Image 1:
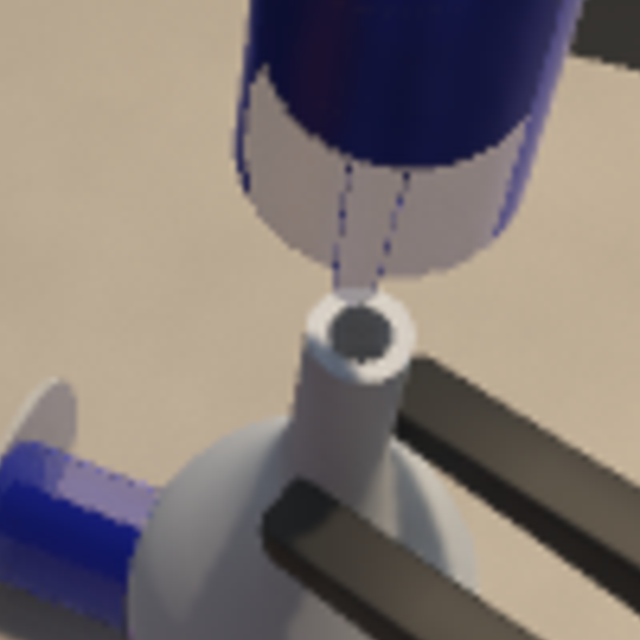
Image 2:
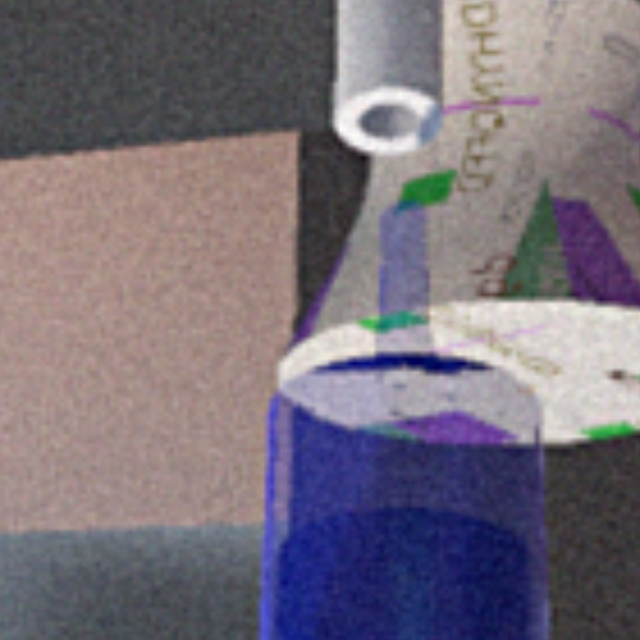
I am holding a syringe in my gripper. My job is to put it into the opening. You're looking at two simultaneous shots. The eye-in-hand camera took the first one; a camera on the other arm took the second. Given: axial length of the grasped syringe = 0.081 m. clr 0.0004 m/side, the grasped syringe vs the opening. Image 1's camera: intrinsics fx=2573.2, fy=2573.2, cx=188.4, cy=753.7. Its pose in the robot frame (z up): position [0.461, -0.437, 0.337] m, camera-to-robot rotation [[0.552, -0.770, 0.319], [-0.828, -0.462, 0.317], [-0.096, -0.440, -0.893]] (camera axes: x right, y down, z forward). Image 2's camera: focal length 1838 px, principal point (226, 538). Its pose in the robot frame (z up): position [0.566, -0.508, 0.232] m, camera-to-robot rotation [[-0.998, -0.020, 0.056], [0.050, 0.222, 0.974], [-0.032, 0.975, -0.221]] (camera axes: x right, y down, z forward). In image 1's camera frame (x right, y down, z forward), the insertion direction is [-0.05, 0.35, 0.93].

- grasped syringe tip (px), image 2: (404, 212)
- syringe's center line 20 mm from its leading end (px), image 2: (404, 432)
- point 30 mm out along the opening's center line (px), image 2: (387, 446)
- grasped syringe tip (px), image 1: (354, 286)
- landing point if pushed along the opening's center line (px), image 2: (404, 128)
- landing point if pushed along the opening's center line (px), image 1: (343, 340)
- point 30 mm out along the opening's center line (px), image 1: (407, 118)
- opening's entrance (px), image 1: (360, 334)
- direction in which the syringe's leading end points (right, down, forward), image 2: [0.04, -0.92, 0.39]
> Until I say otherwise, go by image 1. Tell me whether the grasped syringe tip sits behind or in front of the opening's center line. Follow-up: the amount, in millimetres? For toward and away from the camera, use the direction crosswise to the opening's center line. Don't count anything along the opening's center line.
1 mm in front
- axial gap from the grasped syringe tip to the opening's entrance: 8 mm
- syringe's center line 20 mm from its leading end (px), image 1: (384, 138)
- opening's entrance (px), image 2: (389, 121)
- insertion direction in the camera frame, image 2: [0.04, -0.92, 0.39]
